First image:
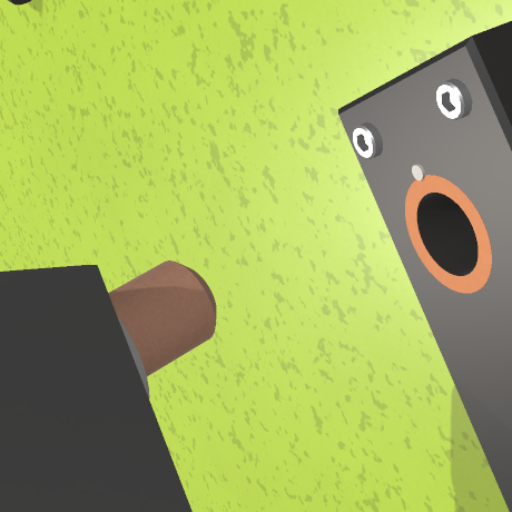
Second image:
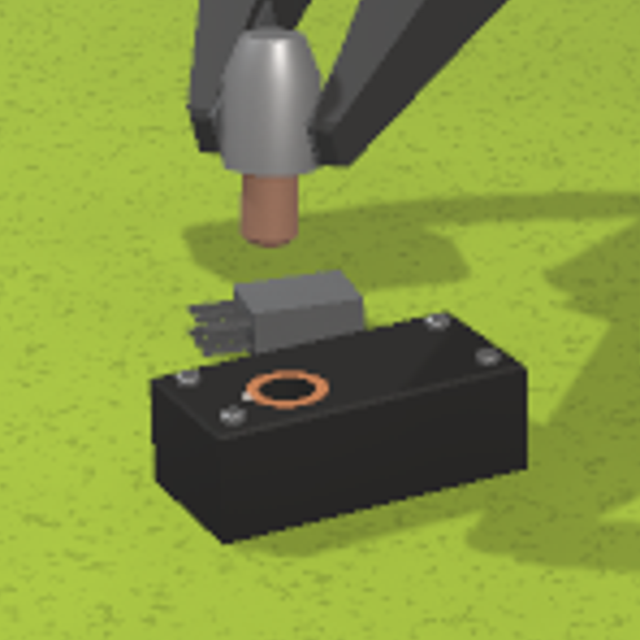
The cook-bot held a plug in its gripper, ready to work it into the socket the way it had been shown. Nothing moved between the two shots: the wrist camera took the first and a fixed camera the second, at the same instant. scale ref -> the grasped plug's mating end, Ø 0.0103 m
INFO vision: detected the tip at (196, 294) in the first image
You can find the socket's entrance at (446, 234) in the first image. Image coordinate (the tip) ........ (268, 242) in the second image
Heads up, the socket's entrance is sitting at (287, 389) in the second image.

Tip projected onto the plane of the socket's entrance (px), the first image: (410, 204)
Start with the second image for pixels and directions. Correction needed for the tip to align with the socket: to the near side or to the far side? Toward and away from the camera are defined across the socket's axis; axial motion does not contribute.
Far side
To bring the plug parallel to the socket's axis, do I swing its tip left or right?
Right
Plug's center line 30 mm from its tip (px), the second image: (272, 76)
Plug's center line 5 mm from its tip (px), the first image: (162, 314)
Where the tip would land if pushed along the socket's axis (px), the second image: (274, 403)
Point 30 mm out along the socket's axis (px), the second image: (282, 236)
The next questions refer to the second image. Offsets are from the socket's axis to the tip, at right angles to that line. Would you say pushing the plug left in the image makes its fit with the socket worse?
Yes
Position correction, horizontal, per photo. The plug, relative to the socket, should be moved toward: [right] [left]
Right
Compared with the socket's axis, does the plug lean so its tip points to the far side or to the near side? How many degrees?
Near side, 8°
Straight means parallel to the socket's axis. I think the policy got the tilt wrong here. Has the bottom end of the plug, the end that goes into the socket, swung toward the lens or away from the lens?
toward
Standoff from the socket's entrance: 31.4 mm
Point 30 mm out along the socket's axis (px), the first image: (238, 325)
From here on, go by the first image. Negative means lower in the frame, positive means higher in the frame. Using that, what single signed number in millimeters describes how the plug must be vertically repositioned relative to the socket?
-5.1 mm
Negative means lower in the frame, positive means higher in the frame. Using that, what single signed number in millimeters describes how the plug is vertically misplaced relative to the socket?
+5.1 mm
